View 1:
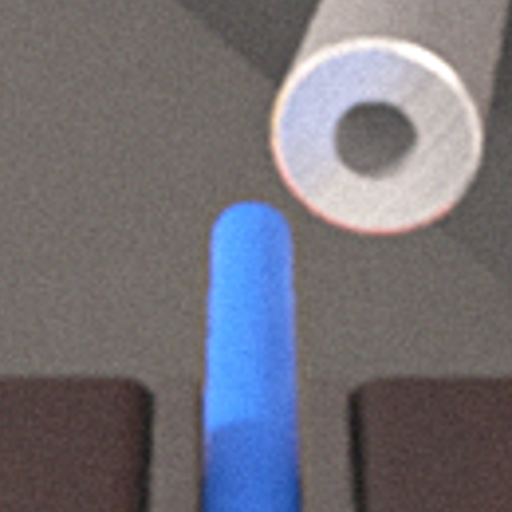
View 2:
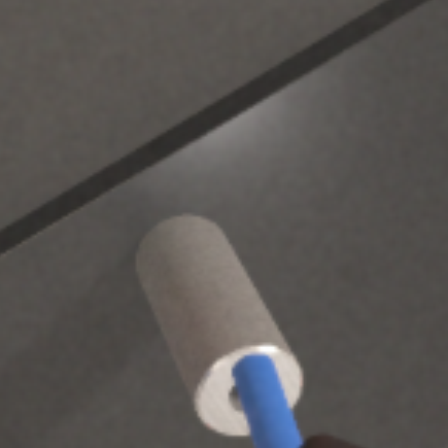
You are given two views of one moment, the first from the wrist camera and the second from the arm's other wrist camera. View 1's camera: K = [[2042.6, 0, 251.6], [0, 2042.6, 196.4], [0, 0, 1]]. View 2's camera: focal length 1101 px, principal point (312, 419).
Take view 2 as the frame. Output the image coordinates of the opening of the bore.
(250, 394)
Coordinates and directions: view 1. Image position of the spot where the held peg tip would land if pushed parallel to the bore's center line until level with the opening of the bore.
(266, 201)
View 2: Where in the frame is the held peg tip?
(252, 366)
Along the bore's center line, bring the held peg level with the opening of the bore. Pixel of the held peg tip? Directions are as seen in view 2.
(237, 339)
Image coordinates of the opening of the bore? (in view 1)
(375, 140)
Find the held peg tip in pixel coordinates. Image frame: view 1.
(252, 236)
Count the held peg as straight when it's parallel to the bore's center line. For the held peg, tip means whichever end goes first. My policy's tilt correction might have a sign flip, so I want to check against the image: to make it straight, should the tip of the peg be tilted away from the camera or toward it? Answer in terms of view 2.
The tip should be tilted away from the camera.
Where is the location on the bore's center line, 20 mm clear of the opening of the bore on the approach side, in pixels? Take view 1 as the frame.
(330, 284)
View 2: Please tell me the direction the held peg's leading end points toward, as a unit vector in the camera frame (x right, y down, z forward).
[-0.27, -0.74, 0.62]
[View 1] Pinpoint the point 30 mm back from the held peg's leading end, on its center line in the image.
(252, 502)
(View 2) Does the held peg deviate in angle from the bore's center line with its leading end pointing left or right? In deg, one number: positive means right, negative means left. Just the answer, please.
7
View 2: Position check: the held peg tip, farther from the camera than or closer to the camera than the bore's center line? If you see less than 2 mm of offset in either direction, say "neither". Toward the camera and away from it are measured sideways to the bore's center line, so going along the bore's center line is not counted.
Closer
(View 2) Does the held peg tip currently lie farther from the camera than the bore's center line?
No
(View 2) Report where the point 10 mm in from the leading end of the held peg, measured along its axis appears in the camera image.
(275, 437)
